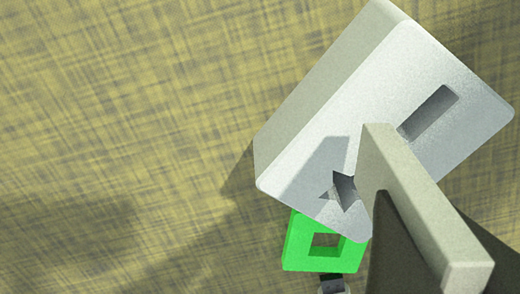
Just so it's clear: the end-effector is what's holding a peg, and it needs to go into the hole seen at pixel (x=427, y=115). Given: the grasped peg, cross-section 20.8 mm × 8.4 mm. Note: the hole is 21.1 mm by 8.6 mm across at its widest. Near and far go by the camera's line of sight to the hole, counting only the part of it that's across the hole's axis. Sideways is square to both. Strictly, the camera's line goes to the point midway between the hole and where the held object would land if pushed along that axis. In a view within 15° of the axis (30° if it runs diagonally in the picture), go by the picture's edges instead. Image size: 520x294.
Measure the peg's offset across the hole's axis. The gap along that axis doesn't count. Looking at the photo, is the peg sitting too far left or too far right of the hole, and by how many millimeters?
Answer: Too far left, 20.1 mm
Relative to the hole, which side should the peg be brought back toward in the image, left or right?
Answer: Right
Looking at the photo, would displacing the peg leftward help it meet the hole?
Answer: No
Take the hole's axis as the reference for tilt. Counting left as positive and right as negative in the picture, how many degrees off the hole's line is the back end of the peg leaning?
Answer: -2°
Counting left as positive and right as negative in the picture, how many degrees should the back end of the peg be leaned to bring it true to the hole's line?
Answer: 2°
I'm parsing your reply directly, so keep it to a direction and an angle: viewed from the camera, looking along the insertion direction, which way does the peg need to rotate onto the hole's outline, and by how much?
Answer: clockwise 35°
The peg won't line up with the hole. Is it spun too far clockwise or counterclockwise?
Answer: It's spun 35° too far counterclockwise.
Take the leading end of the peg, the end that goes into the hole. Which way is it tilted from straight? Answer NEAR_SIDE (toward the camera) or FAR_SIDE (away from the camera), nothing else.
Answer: FAR_SIDE
